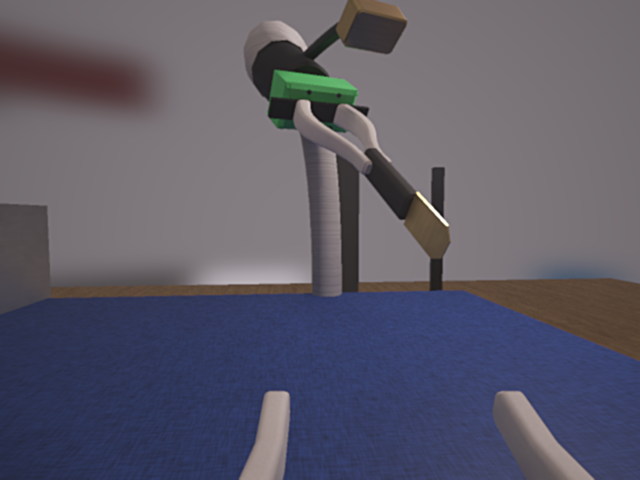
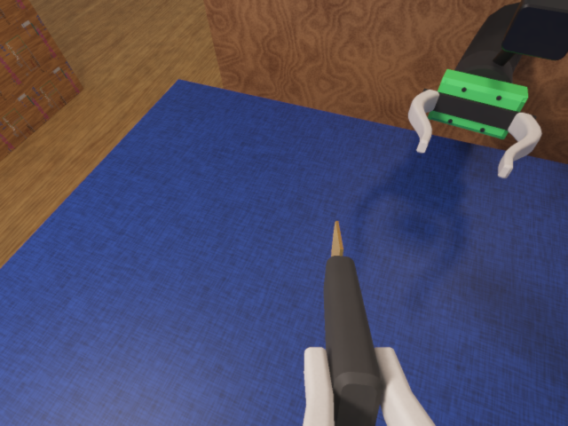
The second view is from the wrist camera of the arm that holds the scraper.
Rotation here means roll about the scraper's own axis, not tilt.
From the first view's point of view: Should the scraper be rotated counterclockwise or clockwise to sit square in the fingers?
Clockwise
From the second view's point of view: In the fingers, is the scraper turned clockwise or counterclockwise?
Clockwise
